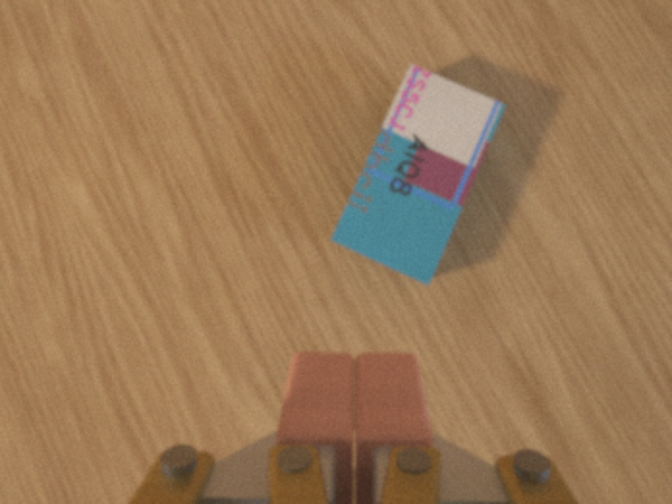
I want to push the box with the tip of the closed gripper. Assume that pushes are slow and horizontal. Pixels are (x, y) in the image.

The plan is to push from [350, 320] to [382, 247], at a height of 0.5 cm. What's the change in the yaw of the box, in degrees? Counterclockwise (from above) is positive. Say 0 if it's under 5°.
0
